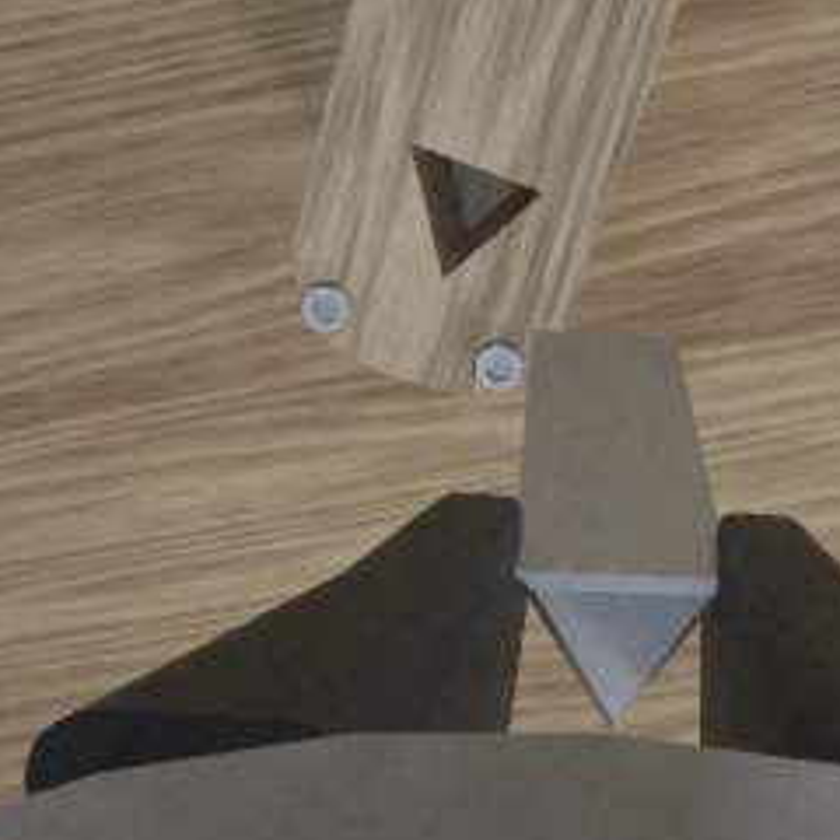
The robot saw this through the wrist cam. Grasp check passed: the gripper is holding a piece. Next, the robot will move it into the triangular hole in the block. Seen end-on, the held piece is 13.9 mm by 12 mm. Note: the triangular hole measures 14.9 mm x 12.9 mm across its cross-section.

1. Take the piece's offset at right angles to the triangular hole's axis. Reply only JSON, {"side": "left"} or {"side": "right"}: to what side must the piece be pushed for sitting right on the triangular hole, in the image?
{"side": "left"}

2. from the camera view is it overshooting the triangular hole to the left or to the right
to the right

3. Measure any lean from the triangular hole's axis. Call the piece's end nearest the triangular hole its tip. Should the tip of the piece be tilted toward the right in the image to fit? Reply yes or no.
yes

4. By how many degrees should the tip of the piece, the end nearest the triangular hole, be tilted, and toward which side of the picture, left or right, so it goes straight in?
2° to the right

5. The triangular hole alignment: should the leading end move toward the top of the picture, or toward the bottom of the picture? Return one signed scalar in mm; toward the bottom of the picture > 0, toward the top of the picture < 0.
-12.3

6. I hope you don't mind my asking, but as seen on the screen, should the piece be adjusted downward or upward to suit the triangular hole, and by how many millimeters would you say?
Upward, 12.3 mm

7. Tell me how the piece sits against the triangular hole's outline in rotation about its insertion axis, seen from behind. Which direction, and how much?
Counterclockwise, 16 degrees

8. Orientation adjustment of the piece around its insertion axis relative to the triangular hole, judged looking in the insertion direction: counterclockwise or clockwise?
clockwise

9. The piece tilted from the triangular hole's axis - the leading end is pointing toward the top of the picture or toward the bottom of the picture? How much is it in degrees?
up, 1 degree

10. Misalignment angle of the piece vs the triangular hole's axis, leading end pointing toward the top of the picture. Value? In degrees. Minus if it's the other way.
1

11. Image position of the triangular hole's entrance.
(465, 206)

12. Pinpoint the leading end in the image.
(602, 370)

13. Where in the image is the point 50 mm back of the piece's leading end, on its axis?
(618, 631)

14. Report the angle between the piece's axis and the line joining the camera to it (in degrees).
19 degrees

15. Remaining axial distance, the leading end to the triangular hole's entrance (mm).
Can't tell exactly from nearly end-on: roughly 9 to 25 mm. A look from the side would settle it.

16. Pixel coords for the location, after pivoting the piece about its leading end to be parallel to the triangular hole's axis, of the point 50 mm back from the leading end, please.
(587, 620)

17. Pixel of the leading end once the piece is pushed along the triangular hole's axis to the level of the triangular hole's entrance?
(605, 316)
